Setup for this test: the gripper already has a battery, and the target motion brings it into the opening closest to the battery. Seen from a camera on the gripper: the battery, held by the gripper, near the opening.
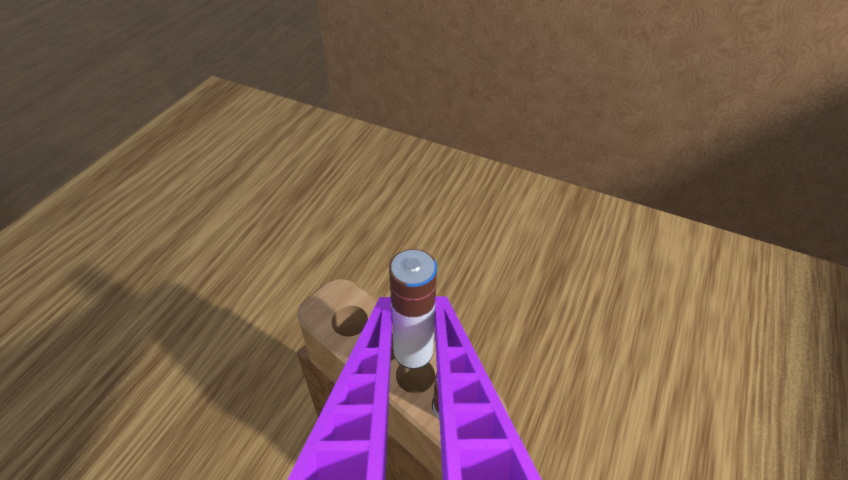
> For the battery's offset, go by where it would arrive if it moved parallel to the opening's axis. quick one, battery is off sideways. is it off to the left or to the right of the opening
to the left
